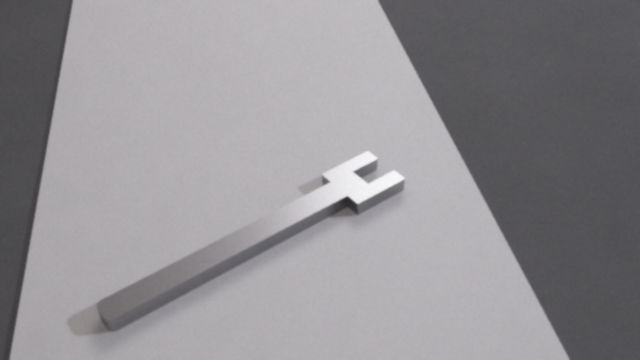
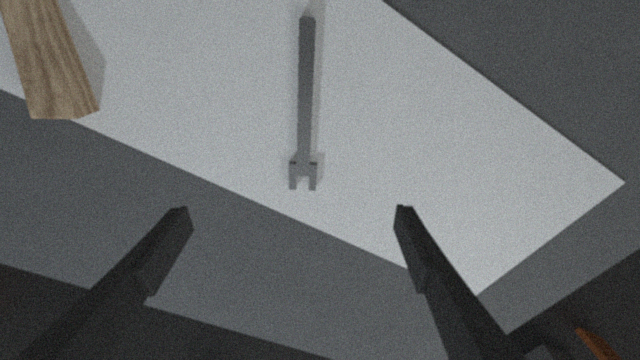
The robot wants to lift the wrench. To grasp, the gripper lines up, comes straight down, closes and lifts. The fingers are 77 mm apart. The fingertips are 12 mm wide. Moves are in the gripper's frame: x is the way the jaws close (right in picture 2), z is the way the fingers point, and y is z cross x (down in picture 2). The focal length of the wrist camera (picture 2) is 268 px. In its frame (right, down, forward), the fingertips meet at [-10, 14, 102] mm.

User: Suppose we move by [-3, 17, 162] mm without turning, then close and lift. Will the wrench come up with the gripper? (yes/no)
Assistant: no

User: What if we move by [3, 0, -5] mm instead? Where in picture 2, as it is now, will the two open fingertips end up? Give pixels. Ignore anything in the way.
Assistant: [194, 226] and [406, 224]

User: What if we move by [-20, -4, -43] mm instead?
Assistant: [23, 320] and [356, 316]
